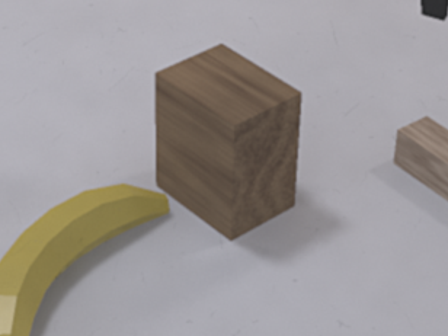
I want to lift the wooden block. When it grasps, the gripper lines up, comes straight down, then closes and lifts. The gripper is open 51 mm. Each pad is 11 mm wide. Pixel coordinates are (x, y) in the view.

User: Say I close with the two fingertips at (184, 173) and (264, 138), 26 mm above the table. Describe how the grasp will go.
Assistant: It's held firmly, and lifts cleanly.
